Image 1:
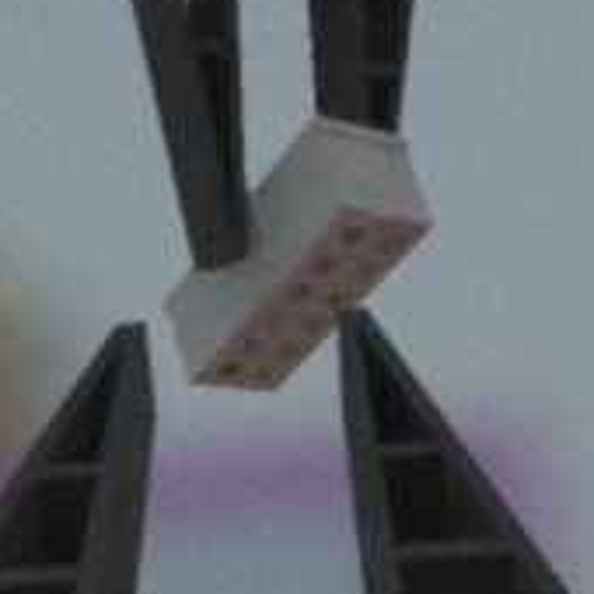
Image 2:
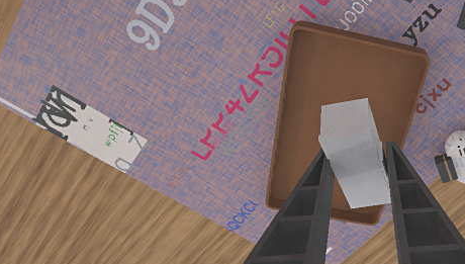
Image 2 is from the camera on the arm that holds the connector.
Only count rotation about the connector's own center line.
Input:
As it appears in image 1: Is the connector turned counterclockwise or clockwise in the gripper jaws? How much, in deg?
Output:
clockwise, 8°
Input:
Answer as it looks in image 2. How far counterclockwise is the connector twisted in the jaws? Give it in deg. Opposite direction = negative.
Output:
8
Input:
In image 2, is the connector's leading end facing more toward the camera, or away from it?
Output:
away
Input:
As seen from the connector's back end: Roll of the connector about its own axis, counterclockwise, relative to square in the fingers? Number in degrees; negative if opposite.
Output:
8
